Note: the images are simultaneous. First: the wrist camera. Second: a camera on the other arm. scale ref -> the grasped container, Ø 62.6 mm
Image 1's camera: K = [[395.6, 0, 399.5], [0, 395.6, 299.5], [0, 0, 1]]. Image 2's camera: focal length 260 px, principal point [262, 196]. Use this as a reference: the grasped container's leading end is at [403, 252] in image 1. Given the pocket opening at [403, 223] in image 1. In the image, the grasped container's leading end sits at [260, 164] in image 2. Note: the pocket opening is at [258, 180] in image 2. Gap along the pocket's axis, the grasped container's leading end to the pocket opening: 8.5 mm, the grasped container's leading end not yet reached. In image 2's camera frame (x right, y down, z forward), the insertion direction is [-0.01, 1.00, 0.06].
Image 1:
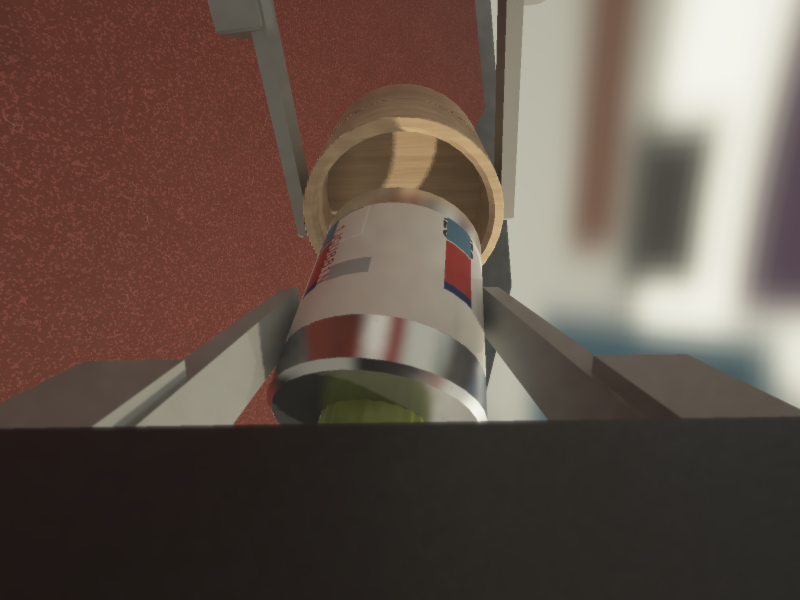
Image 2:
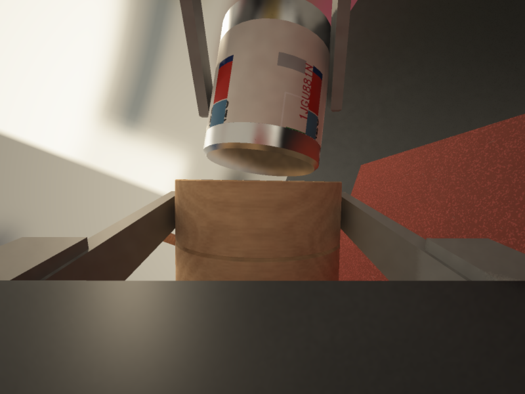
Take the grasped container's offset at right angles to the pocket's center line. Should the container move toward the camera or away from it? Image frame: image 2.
toward

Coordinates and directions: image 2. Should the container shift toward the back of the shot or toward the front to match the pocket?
Toward the front

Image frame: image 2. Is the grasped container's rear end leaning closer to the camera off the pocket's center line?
no

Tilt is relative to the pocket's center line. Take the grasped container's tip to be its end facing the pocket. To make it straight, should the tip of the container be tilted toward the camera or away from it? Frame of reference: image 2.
The tip should be tilted 9° away from the camera.

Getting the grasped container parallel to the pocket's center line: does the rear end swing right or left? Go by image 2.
left

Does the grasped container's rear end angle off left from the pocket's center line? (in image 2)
no

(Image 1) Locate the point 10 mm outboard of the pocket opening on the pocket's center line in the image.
[402, 234]

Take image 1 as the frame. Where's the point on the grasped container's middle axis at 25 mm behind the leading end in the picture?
[395, 296]

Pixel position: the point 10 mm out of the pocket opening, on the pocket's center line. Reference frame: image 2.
[259, 160]

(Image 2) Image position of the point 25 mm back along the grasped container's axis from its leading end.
[266, 121]

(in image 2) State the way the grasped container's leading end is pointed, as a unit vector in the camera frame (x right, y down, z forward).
[-0.13, 0.99, -0.10]

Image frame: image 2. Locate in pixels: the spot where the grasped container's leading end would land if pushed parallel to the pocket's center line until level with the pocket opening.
[260, 180]

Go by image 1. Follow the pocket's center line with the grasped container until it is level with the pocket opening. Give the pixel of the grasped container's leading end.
[403, 241]

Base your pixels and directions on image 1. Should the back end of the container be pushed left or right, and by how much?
Right, 6°
